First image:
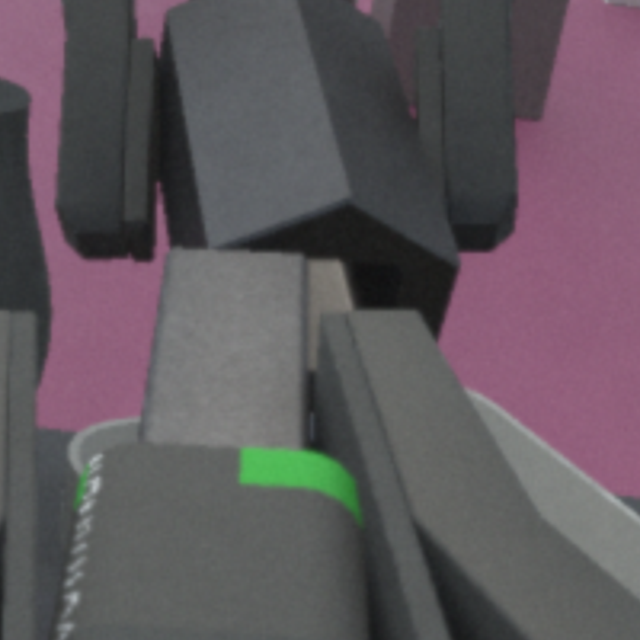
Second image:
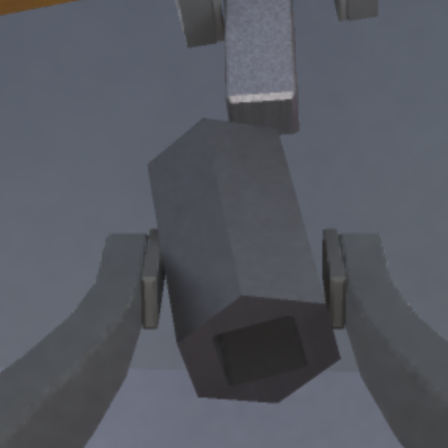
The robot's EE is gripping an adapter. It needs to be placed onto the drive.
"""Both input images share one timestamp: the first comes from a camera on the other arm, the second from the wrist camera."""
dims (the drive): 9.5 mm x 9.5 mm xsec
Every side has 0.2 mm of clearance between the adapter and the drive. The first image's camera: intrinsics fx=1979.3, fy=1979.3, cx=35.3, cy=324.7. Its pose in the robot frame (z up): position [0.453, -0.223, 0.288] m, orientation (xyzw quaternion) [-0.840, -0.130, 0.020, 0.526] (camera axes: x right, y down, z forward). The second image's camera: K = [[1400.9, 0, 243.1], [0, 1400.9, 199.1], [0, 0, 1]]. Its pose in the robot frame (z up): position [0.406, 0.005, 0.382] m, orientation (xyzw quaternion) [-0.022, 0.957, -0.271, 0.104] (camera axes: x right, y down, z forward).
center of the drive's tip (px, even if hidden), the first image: [234, 311]
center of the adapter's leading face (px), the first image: [322, 316]
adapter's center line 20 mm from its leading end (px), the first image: [283, 154]
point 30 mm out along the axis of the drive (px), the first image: [245, 154]
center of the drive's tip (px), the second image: [263, 118]
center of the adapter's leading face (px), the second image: [220, 172]
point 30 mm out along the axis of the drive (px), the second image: [270, 316]
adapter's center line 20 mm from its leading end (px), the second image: [244, 278]
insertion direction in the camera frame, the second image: [-0.02, -0.85, 0.53]
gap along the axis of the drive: 6.3 mm
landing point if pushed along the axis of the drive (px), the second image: [220, 134]
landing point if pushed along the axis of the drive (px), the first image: [323, 356]

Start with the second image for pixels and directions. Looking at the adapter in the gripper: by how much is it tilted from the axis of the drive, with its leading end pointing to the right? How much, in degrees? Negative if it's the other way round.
-8

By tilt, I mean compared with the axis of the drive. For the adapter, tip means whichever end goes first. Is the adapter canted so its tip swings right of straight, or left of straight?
Left

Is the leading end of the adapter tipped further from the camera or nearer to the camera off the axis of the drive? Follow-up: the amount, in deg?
15° further

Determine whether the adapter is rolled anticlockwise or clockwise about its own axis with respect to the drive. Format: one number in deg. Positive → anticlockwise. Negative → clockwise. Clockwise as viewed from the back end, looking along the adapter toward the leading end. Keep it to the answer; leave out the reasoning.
6

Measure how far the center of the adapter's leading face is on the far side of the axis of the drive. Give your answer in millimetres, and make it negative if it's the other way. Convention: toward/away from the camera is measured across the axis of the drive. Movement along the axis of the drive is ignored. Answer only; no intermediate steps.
3.4

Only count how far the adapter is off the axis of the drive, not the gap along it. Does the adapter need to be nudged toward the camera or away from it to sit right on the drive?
Toward it

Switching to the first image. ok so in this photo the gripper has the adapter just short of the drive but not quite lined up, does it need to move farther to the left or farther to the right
farther to the left

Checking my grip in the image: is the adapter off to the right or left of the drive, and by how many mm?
Right, 6.1 mm
